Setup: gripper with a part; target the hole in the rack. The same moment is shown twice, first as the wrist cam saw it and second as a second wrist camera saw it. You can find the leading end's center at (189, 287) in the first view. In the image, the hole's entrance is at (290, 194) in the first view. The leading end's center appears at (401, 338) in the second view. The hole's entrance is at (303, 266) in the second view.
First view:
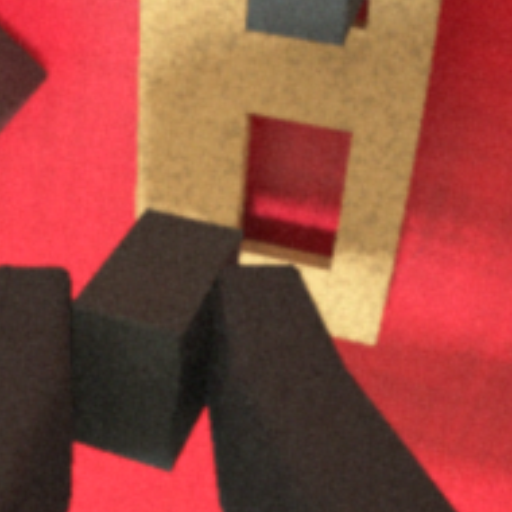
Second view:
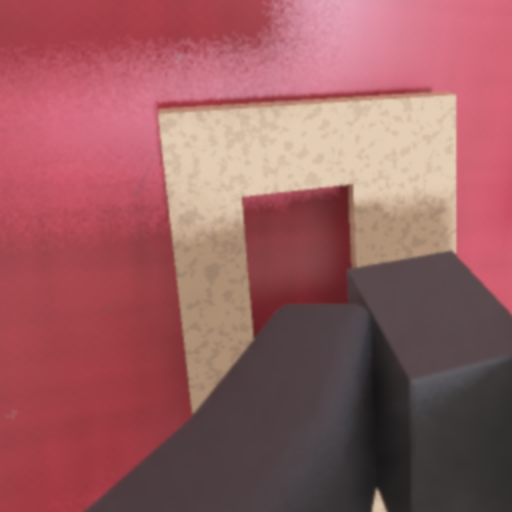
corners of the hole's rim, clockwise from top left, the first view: (245, 112), (353, 132), (331, 271), (233, 250)
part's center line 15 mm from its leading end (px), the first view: (144, 359)
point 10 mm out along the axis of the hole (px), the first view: (274, 231)
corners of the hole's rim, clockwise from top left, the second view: (241, 196), (353, 183), (358, 328), (254, 350)
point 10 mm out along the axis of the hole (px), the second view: (316, 297)
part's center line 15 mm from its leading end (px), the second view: (451, 419)
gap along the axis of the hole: 25.0 mm
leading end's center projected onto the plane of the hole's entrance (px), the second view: (351, 255)
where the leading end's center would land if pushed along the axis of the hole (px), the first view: (243, 188)
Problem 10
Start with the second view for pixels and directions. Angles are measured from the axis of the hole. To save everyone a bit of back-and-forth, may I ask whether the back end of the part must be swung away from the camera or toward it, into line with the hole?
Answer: Toward
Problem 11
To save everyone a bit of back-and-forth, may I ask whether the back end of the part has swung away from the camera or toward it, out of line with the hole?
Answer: Away
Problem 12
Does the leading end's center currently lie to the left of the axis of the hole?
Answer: no
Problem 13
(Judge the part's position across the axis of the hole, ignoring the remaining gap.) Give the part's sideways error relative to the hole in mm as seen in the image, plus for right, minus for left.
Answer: +6.7 mm
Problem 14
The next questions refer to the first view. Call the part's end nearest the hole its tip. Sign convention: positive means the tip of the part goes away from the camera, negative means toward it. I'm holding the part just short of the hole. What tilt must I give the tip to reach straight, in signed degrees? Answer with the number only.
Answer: -2
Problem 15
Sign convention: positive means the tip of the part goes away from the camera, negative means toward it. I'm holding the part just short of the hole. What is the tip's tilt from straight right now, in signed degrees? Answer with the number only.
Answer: 2
